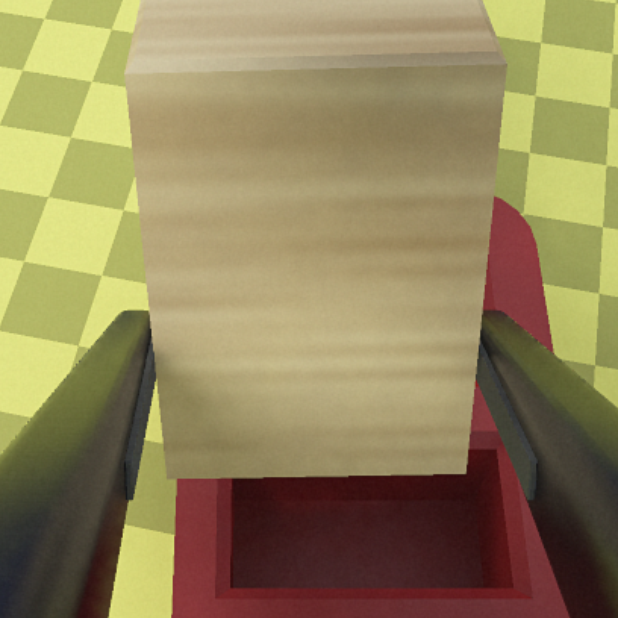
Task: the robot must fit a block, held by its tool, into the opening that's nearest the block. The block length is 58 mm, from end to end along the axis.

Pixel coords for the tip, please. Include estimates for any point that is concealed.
[313, 429]
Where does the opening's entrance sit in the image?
[369, 511]
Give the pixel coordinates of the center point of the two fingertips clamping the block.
[311, 323]
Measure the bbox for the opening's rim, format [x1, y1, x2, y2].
[229, 443, 516, 584]
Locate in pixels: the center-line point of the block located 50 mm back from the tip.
[312, 87]
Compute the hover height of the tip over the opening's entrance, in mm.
17.0 mm
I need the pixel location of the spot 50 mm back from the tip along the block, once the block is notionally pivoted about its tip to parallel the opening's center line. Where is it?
[335, 212]
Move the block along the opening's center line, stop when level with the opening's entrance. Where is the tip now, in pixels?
[308, 478]
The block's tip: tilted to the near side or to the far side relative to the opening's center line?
near side
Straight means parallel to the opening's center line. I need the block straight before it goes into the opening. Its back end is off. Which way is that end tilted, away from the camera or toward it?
Away from the camera.
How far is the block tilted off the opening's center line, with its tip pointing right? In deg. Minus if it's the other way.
6
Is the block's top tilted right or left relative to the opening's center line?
left
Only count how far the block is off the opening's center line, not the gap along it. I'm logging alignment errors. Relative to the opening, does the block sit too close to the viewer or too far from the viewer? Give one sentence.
It sits too far from the viewer.
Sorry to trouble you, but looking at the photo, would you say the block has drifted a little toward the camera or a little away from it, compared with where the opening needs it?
away
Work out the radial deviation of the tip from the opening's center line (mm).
9.8 mm
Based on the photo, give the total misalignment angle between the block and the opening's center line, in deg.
22 degrees
